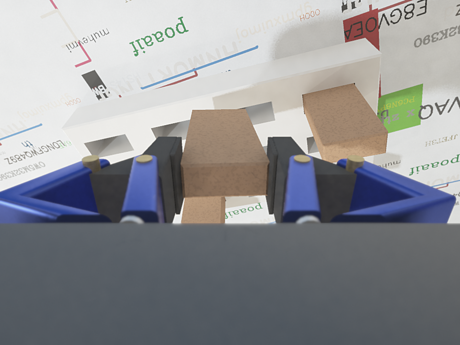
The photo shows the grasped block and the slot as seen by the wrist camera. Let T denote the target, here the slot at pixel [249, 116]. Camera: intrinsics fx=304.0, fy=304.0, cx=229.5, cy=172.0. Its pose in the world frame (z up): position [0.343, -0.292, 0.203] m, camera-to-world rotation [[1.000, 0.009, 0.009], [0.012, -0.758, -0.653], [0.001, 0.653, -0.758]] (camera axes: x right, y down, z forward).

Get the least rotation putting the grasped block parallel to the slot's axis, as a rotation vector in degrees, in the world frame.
[16, -3, 0]

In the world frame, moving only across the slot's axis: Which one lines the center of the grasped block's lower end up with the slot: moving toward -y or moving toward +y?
-y

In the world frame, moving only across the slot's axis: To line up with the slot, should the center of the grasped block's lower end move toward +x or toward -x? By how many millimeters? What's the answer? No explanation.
19.2 mm +x

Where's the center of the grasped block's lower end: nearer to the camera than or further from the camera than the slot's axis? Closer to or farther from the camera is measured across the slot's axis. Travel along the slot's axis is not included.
nearer

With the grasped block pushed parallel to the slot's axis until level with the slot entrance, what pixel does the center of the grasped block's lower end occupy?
(219, 104)

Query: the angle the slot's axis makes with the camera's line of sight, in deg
30

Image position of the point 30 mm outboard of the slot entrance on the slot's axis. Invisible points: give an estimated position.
(252, 143)

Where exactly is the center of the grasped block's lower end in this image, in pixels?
(219, 120)

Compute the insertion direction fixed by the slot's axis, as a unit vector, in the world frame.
[0.00, 0.00, -1.00]

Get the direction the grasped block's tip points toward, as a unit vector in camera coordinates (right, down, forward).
[-0.06, -0.42, 0.90]

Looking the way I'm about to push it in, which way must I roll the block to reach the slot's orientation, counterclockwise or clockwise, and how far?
Counterclockwise, 14°.

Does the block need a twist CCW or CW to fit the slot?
It needs a 14° twist CCW.

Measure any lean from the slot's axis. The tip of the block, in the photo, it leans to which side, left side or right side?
left

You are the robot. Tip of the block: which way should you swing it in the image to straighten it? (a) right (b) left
a

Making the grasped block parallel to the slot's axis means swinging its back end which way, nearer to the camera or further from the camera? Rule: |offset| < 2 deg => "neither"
further

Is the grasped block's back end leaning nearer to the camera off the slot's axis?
yes

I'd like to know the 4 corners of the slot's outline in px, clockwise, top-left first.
(223, 112), (272, 101), (275, 120), (228, 130)

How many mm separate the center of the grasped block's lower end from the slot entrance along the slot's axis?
19.0 mm

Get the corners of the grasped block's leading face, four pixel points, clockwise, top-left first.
(194, 110), (243, 110), (243, 129), (195, 130)

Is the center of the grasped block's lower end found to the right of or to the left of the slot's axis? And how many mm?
18.8 mm left

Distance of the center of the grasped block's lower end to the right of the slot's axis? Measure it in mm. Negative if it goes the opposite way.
-18.8
